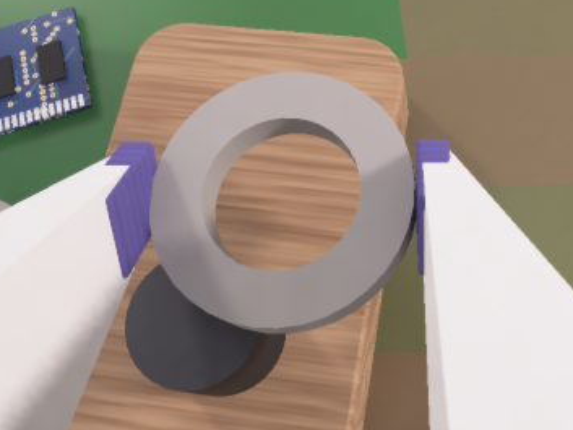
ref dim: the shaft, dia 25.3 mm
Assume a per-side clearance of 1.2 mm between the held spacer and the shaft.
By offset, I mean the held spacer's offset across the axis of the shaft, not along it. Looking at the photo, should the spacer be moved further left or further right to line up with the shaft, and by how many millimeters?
Further left, 18 mm
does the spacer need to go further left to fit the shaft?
yes
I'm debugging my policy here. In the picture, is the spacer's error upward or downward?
Upward
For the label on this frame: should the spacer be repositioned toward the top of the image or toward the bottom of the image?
Bottom
